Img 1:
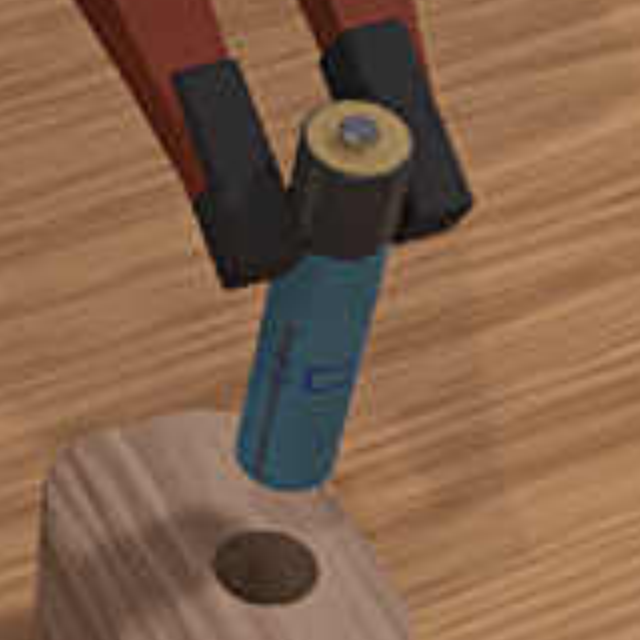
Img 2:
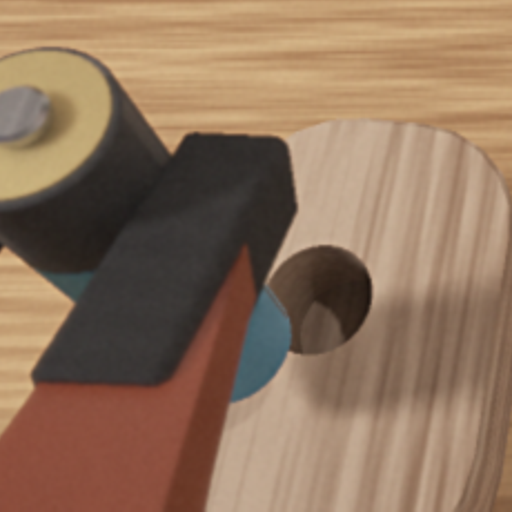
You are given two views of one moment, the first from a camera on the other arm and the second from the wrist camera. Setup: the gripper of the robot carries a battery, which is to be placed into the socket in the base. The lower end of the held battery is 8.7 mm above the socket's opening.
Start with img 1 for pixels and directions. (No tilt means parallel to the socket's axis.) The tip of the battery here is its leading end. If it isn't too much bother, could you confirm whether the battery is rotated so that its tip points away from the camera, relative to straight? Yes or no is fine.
Yes
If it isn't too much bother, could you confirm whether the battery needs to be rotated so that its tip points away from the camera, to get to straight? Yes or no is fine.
No
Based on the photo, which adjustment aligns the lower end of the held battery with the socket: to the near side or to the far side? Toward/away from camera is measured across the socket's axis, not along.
near side
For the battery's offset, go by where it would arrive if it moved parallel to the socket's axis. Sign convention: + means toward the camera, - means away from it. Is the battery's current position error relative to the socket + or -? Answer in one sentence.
The error is -.
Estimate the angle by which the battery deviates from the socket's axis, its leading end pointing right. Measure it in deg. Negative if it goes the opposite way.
-3
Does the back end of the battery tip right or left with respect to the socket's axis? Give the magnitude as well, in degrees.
3 degrees right
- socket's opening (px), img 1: (266, 567)
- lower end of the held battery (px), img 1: (284, 456)
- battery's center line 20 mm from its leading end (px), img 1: (315, 321)
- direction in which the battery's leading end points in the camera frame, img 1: [-0.05, 0.61, 0.79]
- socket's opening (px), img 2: (317, 298)
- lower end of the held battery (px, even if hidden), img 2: (232, 345)
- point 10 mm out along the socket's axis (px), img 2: (292, 274)
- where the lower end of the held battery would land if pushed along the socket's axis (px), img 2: (259, 362)
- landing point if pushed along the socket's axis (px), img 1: (275, 515)
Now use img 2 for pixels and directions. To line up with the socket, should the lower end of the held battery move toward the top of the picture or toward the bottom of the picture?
up
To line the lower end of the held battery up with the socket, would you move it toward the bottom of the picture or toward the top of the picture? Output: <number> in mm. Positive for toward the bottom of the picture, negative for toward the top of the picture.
-6
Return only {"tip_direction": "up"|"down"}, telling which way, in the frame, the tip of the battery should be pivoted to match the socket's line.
{"tip_direction": "up"}
